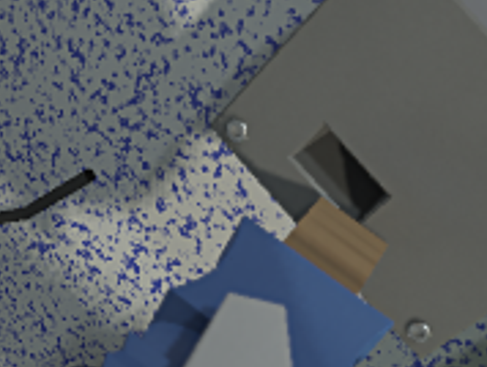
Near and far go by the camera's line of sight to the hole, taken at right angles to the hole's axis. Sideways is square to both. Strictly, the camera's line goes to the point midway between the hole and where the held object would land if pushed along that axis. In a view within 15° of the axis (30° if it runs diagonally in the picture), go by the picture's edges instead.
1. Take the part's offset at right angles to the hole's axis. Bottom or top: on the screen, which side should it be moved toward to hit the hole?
top
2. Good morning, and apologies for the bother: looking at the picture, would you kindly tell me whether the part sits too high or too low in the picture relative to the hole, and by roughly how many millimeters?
Too low, by 9.1 mm
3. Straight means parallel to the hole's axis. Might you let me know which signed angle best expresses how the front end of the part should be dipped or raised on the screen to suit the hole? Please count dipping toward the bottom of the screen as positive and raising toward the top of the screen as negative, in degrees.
+4°
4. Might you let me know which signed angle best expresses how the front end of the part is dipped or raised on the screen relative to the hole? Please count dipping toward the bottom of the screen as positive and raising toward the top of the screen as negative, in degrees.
-4°
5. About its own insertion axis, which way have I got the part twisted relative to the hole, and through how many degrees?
Counterclockwise, through 12 degrees.
